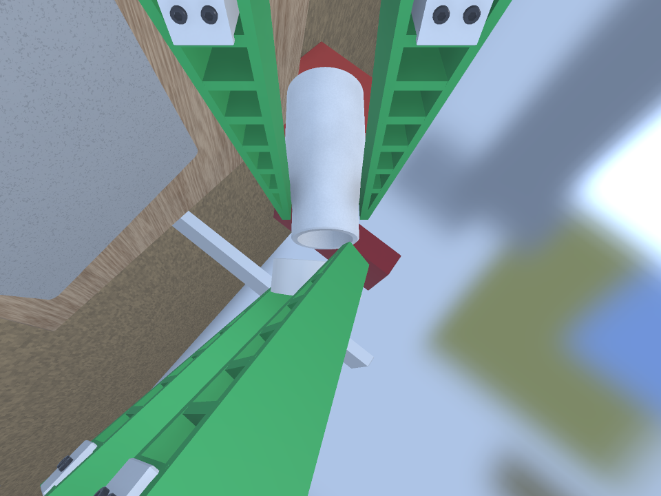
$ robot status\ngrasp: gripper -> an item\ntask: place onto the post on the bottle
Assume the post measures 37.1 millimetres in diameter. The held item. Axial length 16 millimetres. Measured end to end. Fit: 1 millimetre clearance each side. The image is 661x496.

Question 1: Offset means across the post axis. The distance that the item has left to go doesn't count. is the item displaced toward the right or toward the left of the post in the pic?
toward the left

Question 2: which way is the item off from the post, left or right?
left

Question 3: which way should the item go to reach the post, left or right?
right

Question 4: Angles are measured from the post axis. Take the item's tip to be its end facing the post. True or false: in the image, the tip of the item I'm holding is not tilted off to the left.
True

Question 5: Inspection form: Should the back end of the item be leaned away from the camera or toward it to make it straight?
The back end should be leaned 13° toward the camera.

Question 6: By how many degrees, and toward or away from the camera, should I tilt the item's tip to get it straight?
13 degrees, away from the camera.

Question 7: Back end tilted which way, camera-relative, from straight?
Away from the camera.

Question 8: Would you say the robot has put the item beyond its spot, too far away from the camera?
No
